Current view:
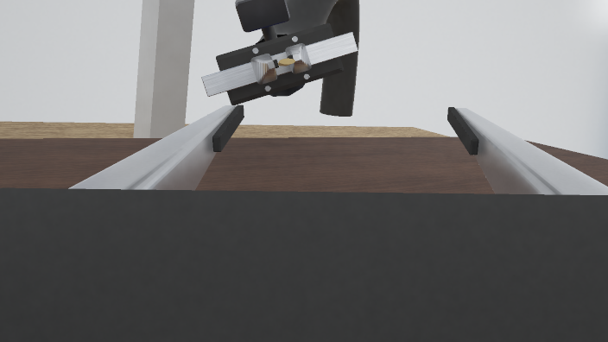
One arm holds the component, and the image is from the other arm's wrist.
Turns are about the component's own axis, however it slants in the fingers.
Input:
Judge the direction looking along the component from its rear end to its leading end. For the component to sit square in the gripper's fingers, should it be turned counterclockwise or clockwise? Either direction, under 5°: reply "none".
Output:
clockwise

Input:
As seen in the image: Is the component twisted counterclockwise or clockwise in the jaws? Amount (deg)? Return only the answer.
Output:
clockwise, 15°

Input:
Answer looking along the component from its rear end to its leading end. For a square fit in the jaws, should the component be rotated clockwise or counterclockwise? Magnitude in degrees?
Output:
clockwise, 15°

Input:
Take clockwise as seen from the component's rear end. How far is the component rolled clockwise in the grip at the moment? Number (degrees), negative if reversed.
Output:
-15

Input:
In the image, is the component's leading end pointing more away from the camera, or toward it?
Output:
toward
